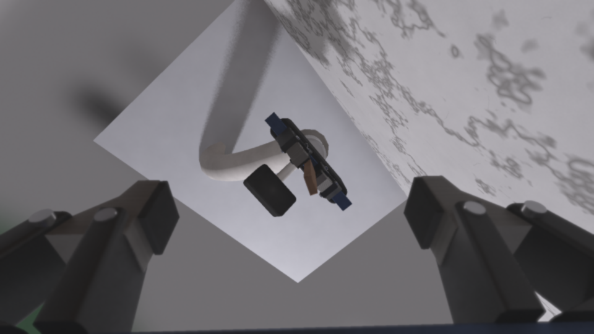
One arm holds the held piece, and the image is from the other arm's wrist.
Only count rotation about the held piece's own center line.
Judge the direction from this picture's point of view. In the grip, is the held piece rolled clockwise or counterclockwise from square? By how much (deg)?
21° clockwise
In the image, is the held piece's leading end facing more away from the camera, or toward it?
Toward
